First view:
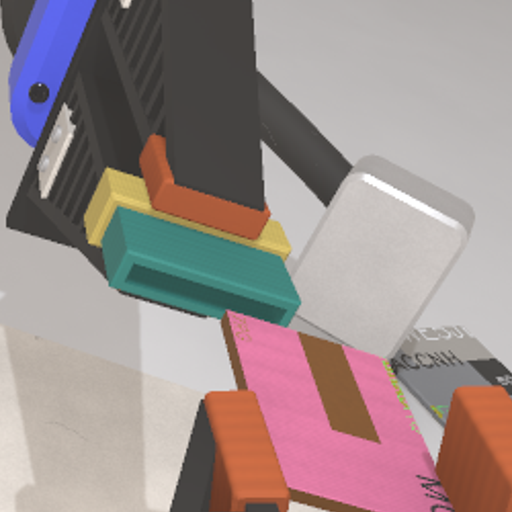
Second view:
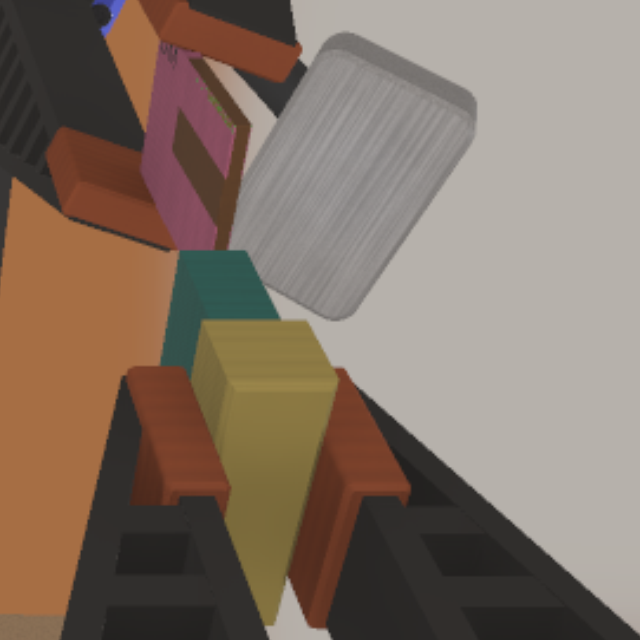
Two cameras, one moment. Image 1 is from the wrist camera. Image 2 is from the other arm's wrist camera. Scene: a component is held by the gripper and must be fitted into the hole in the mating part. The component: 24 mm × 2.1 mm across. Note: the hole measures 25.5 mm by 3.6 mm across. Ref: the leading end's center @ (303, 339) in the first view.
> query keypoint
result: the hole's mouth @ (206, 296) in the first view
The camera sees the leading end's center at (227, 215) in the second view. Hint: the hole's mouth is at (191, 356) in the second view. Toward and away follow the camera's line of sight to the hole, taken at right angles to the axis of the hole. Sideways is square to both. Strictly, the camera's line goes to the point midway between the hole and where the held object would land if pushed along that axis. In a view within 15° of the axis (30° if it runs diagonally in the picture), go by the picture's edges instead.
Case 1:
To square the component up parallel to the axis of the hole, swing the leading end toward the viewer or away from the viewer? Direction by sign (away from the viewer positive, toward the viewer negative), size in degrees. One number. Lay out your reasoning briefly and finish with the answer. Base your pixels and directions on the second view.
Leading end at (227, 215)
30 mm back along its center line: (161, 106)
If it were straight, that would be at (168, 101)
The difference has a component of 1.6 px away from the viewer
At about 6.12 px/mm, that's 1.6 / 6.12 = 0.3 mm
Its tail end leans asin(0.3 / 30) = 1° that way, so its leading end points toward the viewer
Answer: 1
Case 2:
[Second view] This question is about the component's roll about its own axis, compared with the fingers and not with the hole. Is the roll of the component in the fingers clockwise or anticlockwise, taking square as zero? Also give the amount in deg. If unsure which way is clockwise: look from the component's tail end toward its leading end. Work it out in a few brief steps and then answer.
Across its leading end, its midline runs from (218, 215) to (235, 215)
Square in the fingers, that would run from (219, 212) to (234, 217)
So it's rolled about 20° clockwise
Answer: clockwise, 20°
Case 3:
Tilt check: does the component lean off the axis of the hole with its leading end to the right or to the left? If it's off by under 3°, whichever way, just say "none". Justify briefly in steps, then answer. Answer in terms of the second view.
Leading end at (227, 215)
30 mm back along its center line: (161, 106)
If it were straight, that would be at (168, 101)
The difference has a component of 8.6 px to the left
At about 7.35 px/mm, that's 8.6 / 7.35 = 1.2 mm
Its tail end leans asin(1.2 / 30) = 2° that way, so its leading end points to the right
Answer: none
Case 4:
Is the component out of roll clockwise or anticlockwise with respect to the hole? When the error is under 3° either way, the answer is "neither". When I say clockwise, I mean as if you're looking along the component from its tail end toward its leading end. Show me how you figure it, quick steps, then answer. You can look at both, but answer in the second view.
Across its leading end, its midline runs from (218, 215) to (235, 215)
Matched to the hole, that would run from (218, 215) to (235, 215)
So it's rolled about 0°
Answer: neither
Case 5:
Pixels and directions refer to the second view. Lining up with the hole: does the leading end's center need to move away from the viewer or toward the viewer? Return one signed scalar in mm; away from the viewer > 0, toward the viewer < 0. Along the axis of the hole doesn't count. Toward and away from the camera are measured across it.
3.2
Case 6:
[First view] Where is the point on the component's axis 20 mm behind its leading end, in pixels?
(340, 441)
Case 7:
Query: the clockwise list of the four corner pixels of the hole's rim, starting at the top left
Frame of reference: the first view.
(133, 263), (287, 309), (276, 328), (124, 282)
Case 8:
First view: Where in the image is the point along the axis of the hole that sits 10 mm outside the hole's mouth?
(219, 335)
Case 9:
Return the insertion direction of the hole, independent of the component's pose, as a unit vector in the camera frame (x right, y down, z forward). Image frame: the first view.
[-0.02, -0.49, 0.87]
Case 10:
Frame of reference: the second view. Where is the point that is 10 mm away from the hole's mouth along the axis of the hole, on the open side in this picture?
(170, 302)
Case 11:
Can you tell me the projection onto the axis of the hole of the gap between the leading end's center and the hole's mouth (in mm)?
17.3 mm
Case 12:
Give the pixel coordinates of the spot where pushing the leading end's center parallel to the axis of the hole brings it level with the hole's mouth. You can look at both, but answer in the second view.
(271, 300)
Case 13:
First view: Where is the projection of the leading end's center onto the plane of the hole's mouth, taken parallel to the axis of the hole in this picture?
(274, 270)
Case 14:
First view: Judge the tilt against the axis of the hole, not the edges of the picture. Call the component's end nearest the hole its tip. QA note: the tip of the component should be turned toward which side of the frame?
Left
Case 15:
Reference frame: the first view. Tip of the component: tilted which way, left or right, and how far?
2° to the right
